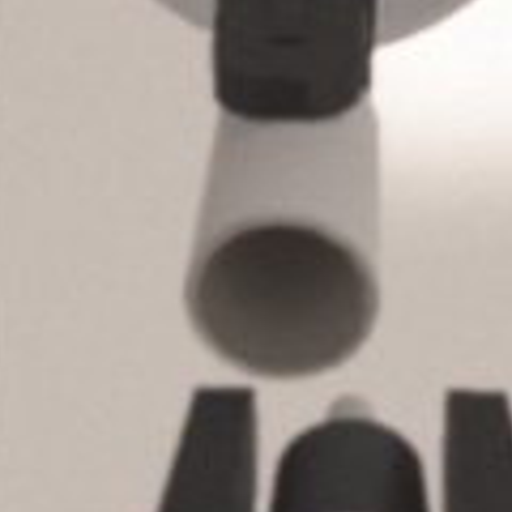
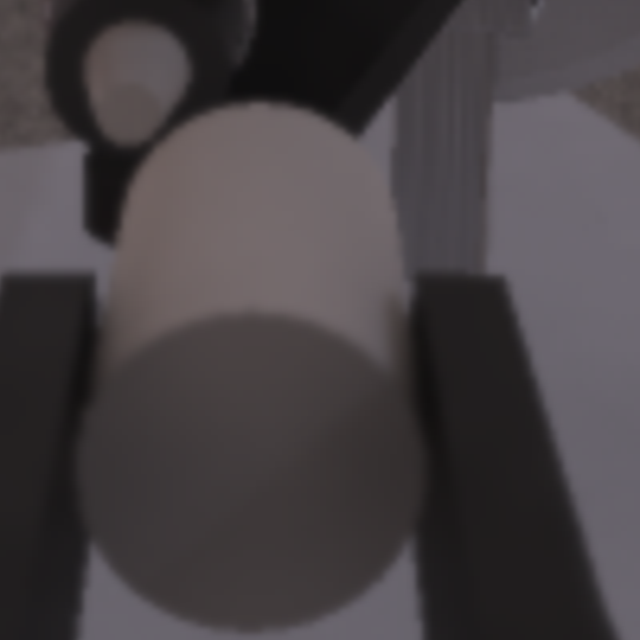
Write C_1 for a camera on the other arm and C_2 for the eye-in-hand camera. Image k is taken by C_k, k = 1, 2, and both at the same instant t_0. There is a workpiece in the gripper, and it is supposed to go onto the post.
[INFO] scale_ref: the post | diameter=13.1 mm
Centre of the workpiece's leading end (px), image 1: (281, 300)
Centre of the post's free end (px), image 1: (350, 414)
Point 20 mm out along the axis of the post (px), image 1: (351, 292)
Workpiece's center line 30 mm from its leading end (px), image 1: (296, 146)
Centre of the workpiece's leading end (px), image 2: (260, 233)
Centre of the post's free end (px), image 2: (128, 113)
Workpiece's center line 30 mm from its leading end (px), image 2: (252, 446)
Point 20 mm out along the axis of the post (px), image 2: (107, 227)
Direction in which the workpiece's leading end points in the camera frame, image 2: [-0.03, -0.27, 0.96]
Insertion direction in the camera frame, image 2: [-0.04, -0.28, 0.96]
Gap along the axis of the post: 4.9 mm
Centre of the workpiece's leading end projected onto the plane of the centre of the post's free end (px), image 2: (260, 205)
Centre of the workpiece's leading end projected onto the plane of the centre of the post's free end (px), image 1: (279, 331)
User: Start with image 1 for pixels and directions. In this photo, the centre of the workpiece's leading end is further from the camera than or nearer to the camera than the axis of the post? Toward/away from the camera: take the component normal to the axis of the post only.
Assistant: Nearer
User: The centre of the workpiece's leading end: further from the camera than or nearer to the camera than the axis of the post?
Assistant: Nearer
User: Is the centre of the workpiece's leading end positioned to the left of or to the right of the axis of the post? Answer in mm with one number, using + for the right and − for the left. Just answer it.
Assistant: -6.1
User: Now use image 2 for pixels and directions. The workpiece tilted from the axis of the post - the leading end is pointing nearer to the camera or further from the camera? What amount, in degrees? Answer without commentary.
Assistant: 0°
